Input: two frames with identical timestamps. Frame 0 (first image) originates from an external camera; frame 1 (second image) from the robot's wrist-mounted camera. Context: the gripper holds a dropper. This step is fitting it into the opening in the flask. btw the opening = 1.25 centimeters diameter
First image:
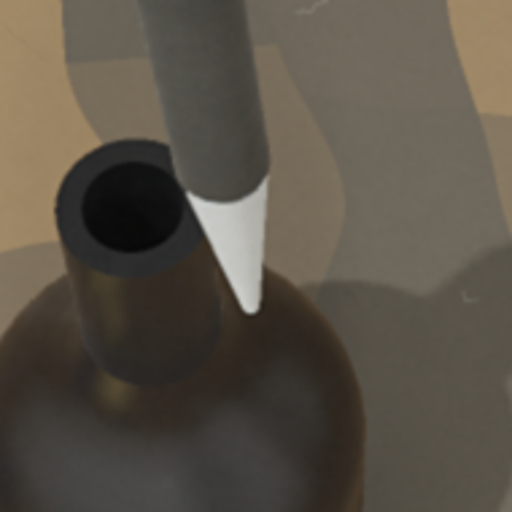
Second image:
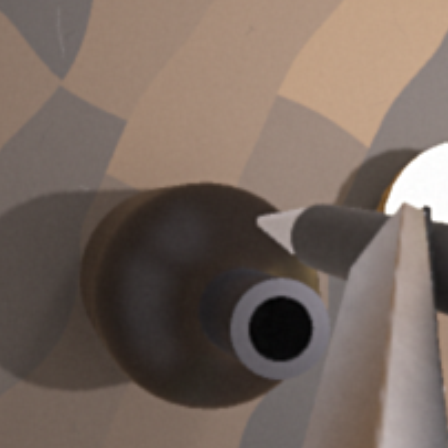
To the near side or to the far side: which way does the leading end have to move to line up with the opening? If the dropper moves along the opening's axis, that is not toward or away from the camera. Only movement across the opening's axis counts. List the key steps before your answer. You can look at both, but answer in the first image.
The first image: leading end at (251, 305), opening at (132, 207)
The second image: leading end at (261, 221), opening at (281, 329)
Let g be the gap along the axis, d the offset away from the first image's camera, and s the offset to the right in the first image
s ≈ 12.6 mm
In the first image it looks -13.6 mm out along the axis: 0.47 g + 0.88 d - 0.04 s = -13.6
In the second image it looks -16.5 mm across the axis (down is positive): 1.0 d - 0.02 s = -16.5
Solving: g = 2.6 mm, d = -16.2 mm
Answer: Far side

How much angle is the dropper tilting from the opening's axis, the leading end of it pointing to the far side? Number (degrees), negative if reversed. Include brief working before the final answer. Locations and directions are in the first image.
If it were straight, the dropper would be seen about 25° from end-on
It's seen about 28° from end-on
Its rear end leans 28 - 25 = 3° to the far side, so its leading end points to the near side
Answer: -3

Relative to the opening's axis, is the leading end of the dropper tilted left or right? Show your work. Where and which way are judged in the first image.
Leading end at (251, 305)
50 mm back along its center line: (205, 72)
If it were straight, that would be at (236, 86)
The difference has a component of 28.9 px left
At about 10.29 px/mm, that's 28.9 / 10.29 = 2.8 mm
Its rear end leans asin(2.8 / 50) = 3° that way, so its leading end points right
Answer: Right

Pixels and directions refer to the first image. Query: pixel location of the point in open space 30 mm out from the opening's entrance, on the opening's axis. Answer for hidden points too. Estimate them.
(111, 79)

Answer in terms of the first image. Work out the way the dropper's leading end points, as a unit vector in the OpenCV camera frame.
[0.10, 0.47, 0.88]

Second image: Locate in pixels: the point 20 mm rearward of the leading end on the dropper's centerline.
(295, 230)

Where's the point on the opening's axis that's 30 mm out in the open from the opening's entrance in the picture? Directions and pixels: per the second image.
(331, 350)

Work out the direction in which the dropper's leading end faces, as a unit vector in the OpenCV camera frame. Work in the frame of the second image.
[-0.43, 0.07, 0.90]

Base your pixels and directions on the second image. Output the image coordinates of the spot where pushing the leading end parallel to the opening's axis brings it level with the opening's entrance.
(258, 221)

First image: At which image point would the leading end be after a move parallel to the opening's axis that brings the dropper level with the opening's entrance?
(251, 315)
